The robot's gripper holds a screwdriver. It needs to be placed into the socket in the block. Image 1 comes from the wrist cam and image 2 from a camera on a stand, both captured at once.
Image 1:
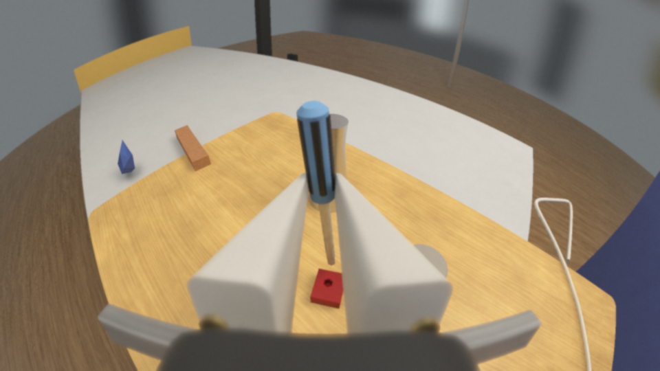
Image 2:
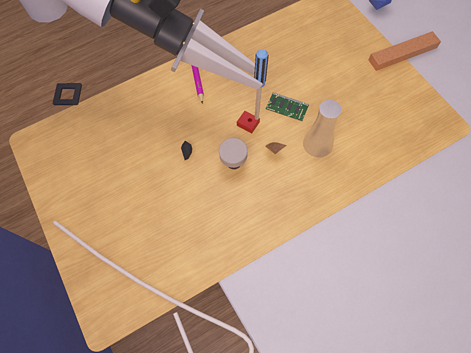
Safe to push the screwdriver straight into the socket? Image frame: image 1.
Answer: No. Tilt the screwdriver's rear end 6 degrees right, pivoting on its leading end. Turn it 13 degrees clockwise, as seen from its rear end. Shift the screwdriver 1.5 mm left and 12.0 mm to the near side. Then slide it straight in.
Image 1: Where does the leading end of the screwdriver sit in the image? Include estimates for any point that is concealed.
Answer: [331, 262]
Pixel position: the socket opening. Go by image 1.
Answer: [328, 282]
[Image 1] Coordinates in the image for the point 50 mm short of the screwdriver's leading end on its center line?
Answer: [326, 225]
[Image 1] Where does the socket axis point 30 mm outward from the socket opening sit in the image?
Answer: [329, 265]
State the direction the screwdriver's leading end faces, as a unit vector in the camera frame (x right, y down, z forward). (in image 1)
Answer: [0.07, 0.74, 0.66]
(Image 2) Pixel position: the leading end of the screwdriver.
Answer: [256, 118]
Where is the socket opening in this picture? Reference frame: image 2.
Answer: [249, 119]
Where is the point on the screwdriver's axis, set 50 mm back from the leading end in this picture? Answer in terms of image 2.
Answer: [258, 97]
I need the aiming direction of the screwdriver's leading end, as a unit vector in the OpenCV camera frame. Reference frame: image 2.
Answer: [-0.01, 0.49, 0.87]
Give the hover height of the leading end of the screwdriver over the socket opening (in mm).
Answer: 14.5 mm
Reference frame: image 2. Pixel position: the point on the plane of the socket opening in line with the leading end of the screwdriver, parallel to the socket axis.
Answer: [256, 123]
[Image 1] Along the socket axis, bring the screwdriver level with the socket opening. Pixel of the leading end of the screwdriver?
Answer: [330, 270]
